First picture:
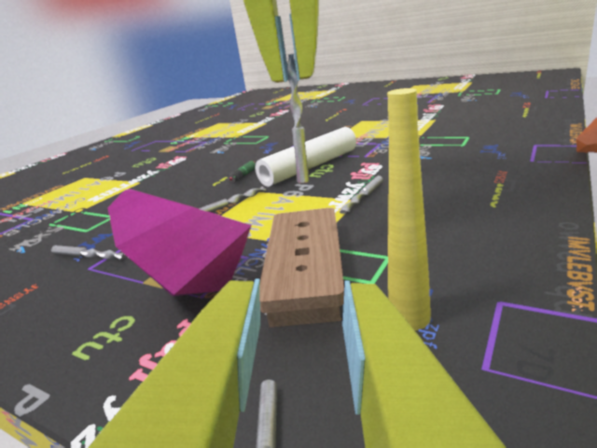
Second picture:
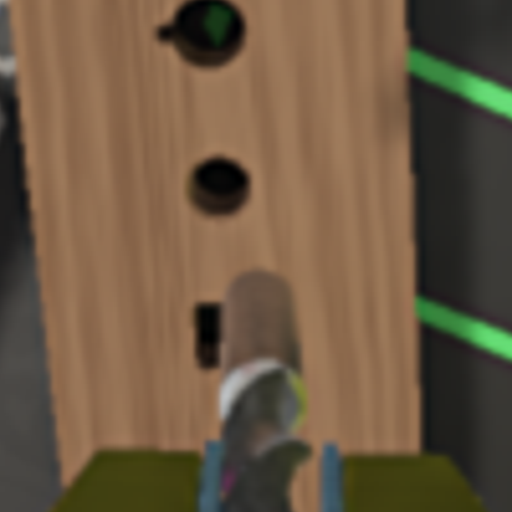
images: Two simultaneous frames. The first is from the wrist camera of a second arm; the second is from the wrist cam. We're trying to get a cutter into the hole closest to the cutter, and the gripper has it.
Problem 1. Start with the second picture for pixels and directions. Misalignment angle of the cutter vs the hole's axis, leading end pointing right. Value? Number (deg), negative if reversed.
-1
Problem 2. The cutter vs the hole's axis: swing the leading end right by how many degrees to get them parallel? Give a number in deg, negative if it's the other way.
1
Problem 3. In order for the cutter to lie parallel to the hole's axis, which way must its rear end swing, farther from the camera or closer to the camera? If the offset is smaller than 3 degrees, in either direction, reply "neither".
farther
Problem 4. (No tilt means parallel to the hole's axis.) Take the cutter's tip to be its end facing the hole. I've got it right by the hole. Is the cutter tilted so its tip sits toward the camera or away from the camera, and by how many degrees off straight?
Tip away from the camera, 9°
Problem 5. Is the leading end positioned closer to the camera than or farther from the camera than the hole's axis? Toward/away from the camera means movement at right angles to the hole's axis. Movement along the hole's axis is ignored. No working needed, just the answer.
closer
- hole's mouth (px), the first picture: (302,237)
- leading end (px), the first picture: (303,182)
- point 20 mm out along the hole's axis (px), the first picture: (298,209)
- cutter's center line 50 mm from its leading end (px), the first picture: (295,98)
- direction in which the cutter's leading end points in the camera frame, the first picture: [0.10, 0.95, 0.29]
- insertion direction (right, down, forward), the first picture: [0.14, 0.89, 0.43]
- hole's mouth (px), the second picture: (219,188)
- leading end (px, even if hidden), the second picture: (259,302)
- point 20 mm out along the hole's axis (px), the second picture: (213,248)
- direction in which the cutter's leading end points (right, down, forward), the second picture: [-0.01, -0.20, 0.98]
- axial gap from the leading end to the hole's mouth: 37.7 mm
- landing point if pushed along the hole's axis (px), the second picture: (263,179)
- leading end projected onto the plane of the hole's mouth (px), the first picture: (310,235)
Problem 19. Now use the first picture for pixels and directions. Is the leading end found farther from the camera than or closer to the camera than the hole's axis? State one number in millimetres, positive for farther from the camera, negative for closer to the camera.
0.3
